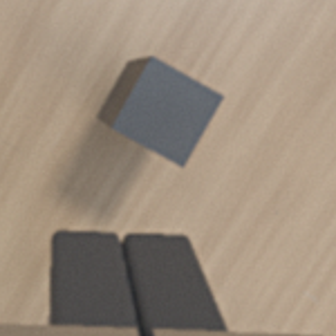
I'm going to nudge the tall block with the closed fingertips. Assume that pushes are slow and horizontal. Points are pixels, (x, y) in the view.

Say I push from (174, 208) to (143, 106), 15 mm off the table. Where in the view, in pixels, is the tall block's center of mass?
(152, 108)

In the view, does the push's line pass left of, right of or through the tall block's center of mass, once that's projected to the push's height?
Through it

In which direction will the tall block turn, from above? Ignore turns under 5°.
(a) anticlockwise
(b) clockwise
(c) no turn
c
